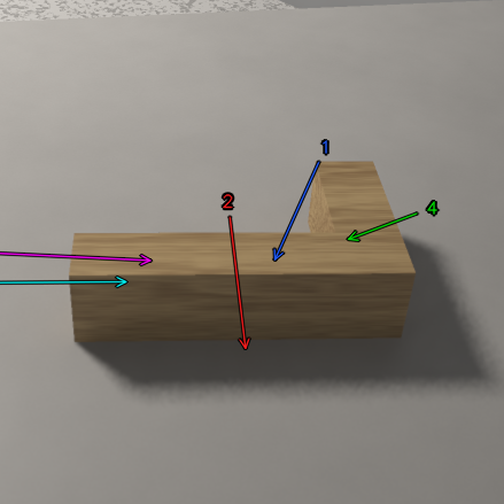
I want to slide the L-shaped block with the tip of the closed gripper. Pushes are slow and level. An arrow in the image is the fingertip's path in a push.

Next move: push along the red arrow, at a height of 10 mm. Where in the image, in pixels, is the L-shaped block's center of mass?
[274, 267]

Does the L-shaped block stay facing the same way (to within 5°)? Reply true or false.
false
